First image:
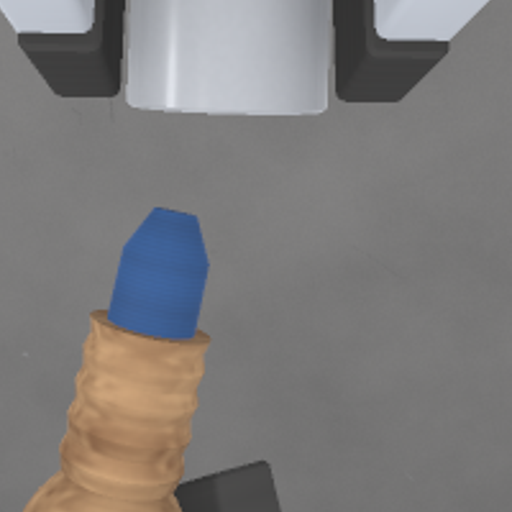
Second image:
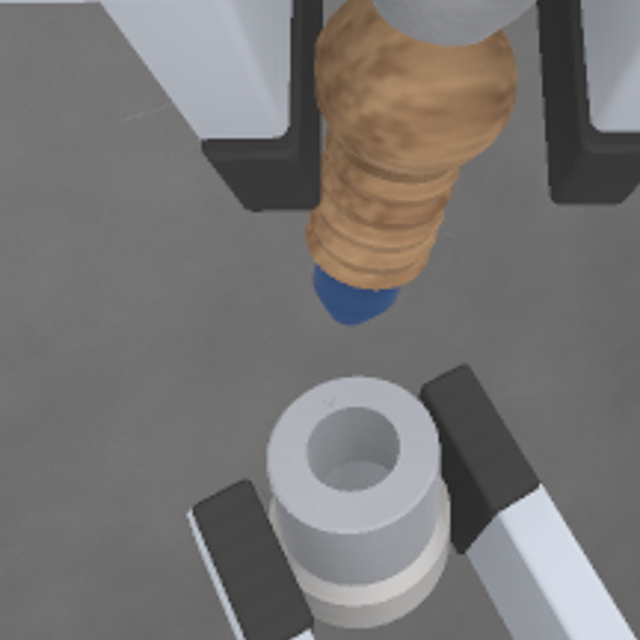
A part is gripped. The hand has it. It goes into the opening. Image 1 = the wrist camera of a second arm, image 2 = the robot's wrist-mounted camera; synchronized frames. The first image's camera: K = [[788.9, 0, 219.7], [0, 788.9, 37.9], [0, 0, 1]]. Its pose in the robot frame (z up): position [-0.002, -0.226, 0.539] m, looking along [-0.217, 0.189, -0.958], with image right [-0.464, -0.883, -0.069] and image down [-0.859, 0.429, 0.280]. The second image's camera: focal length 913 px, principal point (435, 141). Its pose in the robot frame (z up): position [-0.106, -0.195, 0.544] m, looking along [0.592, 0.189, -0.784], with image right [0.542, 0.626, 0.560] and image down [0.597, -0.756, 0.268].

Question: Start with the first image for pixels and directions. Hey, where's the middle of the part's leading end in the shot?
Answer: (176, 211)
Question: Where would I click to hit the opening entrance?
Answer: (226, 108)
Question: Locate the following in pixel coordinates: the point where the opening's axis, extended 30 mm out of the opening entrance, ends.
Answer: (217, 408)
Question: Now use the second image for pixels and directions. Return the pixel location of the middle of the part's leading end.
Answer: (348, 308)
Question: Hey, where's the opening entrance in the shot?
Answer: (353, 447)
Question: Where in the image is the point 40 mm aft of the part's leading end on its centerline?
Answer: (425, 38)
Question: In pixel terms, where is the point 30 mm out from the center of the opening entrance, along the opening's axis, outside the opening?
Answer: (336, 280)
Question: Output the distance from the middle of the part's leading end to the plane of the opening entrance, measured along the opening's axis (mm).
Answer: 12.3 mm
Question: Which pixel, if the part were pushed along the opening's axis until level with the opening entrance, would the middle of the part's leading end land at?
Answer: (354, 370)
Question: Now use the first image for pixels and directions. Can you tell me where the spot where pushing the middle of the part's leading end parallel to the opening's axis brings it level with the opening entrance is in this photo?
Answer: (179, 102)
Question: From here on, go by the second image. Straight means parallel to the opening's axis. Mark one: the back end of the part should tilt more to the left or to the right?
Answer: left
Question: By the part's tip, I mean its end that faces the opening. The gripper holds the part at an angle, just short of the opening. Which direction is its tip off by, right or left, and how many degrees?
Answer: Left, 12.8 degrees
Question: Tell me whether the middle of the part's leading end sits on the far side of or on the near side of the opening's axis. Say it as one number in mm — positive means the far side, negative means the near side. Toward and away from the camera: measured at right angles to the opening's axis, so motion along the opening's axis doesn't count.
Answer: 10.7
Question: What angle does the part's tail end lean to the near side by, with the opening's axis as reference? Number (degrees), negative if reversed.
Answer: 3.4
